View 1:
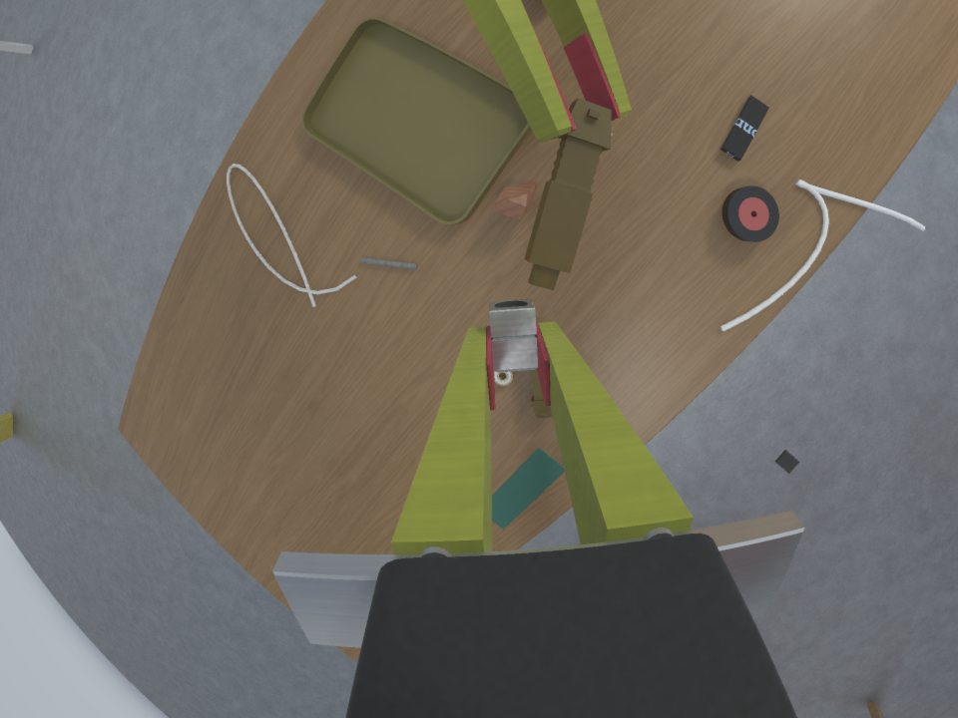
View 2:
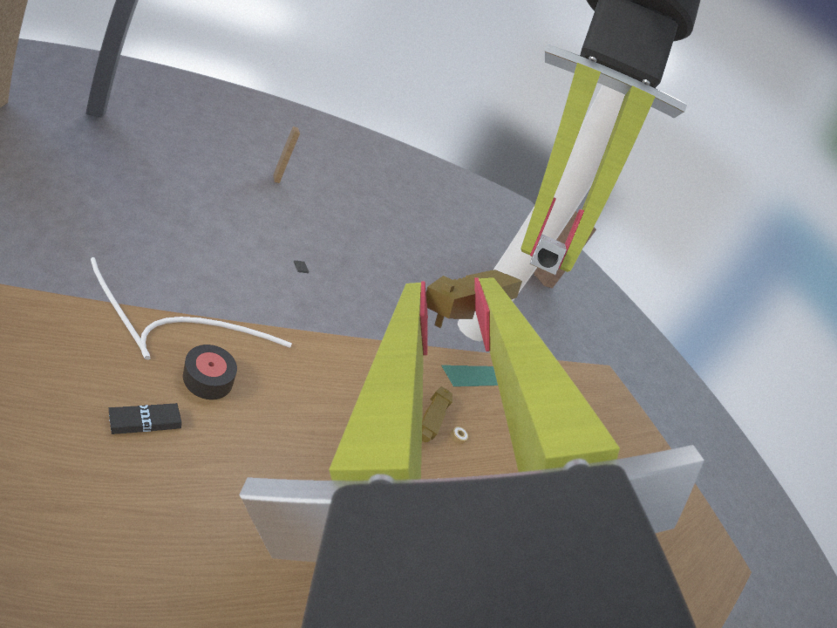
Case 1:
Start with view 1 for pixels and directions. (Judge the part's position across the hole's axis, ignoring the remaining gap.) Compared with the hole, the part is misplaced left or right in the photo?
Right
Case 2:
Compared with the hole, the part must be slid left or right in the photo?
Left
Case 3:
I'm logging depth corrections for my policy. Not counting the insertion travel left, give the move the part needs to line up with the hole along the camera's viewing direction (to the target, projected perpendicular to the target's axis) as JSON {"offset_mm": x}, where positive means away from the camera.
{"offset_mm": -22.7}
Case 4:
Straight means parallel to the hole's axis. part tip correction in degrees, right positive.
19.3
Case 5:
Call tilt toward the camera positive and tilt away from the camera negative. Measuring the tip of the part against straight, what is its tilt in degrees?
+3.0°
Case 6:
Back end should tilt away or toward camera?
toward
